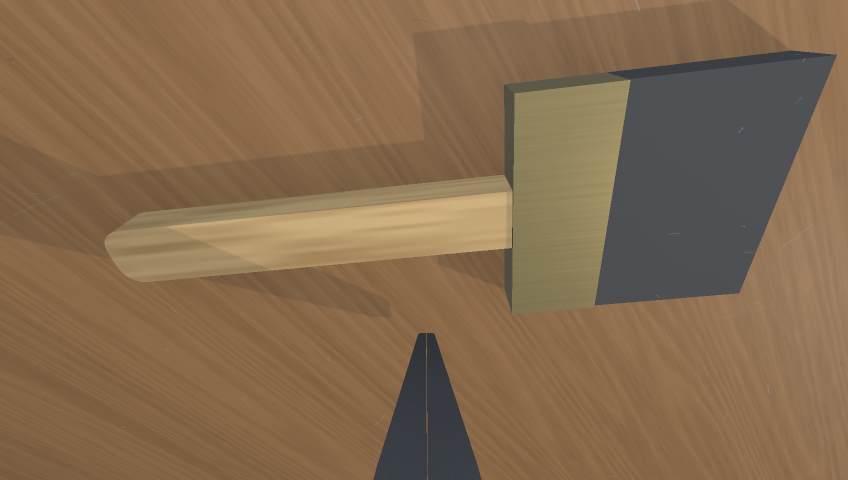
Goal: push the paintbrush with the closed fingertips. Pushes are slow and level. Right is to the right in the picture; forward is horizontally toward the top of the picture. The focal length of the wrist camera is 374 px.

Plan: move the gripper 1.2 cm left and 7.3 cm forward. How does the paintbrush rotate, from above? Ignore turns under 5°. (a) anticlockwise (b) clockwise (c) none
b

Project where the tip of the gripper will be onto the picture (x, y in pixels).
(380, 131)

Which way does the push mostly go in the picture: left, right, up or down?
up

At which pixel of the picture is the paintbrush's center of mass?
(519, 210)

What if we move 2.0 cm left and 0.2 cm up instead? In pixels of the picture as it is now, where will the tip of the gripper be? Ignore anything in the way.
(368, 343)
